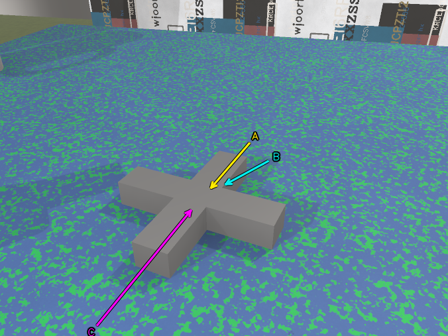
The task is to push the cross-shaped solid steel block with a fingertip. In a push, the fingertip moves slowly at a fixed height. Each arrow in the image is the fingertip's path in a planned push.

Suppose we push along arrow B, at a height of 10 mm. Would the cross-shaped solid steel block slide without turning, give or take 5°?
No
